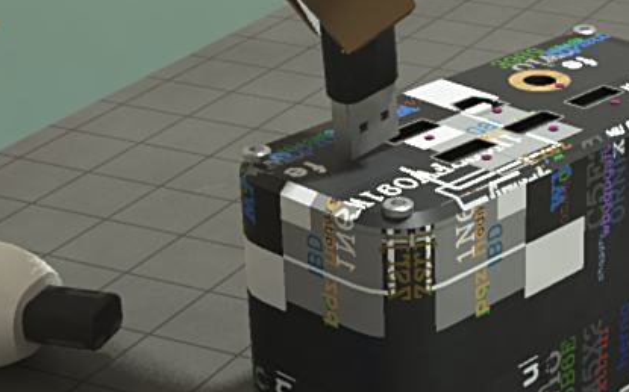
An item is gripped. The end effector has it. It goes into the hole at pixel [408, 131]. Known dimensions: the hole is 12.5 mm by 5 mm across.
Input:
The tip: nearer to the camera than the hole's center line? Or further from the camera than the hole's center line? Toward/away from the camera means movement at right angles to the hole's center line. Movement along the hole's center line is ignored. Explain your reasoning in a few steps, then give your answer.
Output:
Tip at (367, 143), hole at (408, 131)
Gap along the axis ≈ 1.7 mm
Pushed straight in, it lands at (368, 152)
Its miss has a component of 19.7 px nearer to the camera
Scale that way ≈ 2.02 px/mm
Offset = 19.7 / 2.02 = 9.8 mm
So: nearer

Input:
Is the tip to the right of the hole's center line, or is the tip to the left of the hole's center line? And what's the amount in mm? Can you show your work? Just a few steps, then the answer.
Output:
Tip at (367, 143), hole at (408, 131)
Gap along the axis ≈ 1.7 mm
Pushed straight in, it lands at (368, 152)
Its miss has a component of 41.4 px to the left
Scale that way ≈ 5.44 px/mm
Offset = 41.4 / 5.44 = 7.6 mm
So: left, 7.6 mm

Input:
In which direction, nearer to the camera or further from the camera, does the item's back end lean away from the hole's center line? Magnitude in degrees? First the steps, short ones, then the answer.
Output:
If it were straight, the item would be seen about 68° from end-on
It's seen about 58° from end-on
Its back end leans 68 - 58 = 10° nearer to the camera, so its tip points further from the camera
So: nearer, 10°

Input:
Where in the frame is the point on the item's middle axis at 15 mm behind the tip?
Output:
(361, 72)

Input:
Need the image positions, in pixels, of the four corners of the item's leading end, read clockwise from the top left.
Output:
(335, 153), (382, 126), (400, 134), (352, 161)

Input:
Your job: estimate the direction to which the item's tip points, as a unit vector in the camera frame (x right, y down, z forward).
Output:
[0.00, 0.83, 0.56]

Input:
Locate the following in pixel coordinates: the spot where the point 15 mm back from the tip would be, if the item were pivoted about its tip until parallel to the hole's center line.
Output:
(365, 66)
